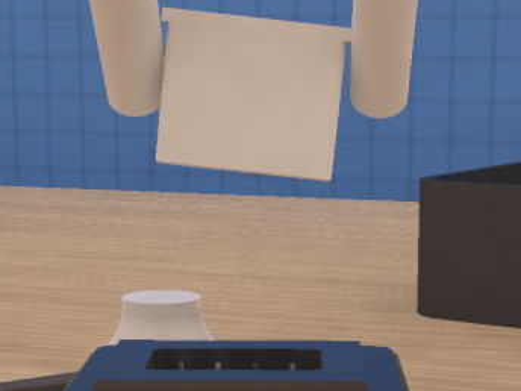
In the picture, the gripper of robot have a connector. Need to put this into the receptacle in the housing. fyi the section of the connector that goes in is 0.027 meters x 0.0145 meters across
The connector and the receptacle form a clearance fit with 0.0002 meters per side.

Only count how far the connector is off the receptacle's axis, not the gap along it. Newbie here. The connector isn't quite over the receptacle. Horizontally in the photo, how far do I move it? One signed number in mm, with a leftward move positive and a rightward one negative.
+1.7 mm
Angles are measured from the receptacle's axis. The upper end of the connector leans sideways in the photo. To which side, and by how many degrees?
Right, 6°
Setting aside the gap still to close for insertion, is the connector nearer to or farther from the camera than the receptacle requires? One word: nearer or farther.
farther
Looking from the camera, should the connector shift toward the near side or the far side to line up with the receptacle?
Near side
